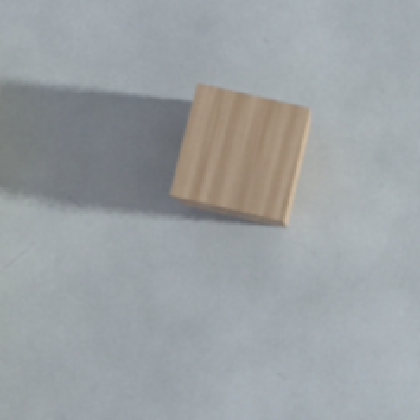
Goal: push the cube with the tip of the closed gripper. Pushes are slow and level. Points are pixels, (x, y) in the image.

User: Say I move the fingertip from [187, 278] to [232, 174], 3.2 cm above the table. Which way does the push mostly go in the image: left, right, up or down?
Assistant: up

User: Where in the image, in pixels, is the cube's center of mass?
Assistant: [243, 158]

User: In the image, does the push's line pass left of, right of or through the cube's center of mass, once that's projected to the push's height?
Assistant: Through it

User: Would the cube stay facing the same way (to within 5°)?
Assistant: Yes.
